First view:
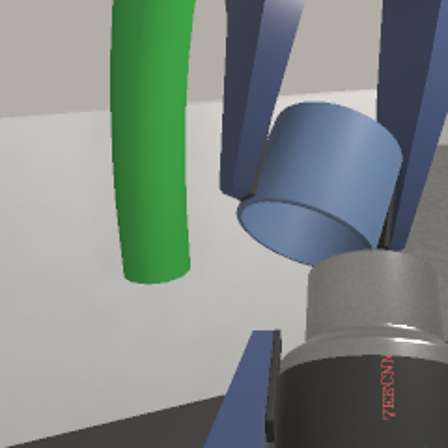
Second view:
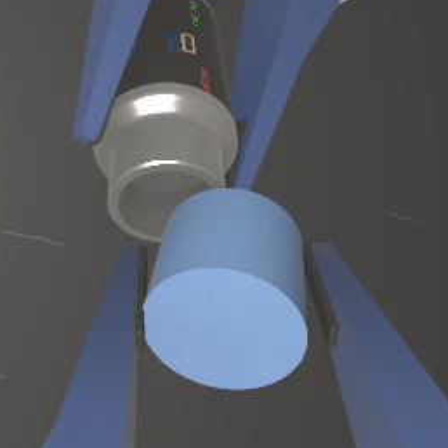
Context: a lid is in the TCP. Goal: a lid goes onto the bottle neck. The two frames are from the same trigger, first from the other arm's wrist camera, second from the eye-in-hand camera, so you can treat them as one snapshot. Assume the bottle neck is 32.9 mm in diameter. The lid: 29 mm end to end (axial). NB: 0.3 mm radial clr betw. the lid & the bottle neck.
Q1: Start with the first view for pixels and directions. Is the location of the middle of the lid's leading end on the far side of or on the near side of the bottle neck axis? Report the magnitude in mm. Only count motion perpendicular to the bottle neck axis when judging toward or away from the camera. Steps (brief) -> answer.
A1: The first view: leading end at [303, 237], bottle neck at [373, 277]
The second view: leading end at [232, 244], bottle neck at [167, 205]
Let g be the gap along the axis, d the offset away from the first view's camera, and s the offset to the right in the first view
s ≈ -17.7 mm
In the first view it looks 10.0 mm out along the axis: 0.91 g - 0.4 d - 0.03 s = 10.0
In the second view it looks 10.8 mm out along the axis: 0.74 g + 0.54 d - 0.4 s = 10.8
Solving: g = 8.4 mm, d = -4.6 mm
Answer: Near side, 4.6 mm
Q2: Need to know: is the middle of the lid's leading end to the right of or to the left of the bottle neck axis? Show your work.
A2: Leading end at [303, 237], bottle neck at [373, 277]
Gap along the axis ≈ 8.4 mm
Pushed straight on, it lands at [302, 268]
Its miss has a component of 71.0 px left
Scale that way ≈ 4.01 px/mm
Offset = 71.0 / 4.01 = 17.7 mm
Answer: Left
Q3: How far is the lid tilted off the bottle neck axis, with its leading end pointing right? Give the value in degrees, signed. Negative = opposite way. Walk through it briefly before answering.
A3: Leading end at [303, 237]
20 mm back along its center line: [327, 173]
If it were straight, that would be at [306, 172]
The difference has a component of 20.5 px right
At about 3.69 px/mm, that's 20.5 / 3.69 = 5.6 mm
Its back end leans asin(5.6 / 20) = 16° that way, so its leading end points left
Answer: -16
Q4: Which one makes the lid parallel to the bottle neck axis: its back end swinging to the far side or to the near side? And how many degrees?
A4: Far side, 2°
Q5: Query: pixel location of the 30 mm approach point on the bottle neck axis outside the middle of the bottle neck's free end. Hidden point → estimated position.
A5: [370, 177]
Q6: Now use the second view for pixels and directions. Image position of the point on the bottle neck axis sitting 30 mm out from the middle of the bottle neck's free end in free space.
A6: [170, 304]
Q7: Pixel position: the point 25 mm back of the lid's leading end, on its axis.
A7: [223, 316]
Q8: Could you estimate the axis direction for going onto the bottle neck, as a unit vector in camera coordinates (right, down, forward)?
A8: [-0.02, -0.62, 0.79]
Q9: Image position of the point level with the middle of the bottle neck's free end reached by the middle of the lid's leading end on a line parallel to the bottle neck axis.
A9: [228, 220]
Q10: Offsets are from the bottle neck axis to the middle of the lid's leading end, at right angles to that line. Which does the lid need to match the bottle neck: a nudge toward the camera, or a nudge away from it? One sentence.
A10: It needs a nudge toward the camera.
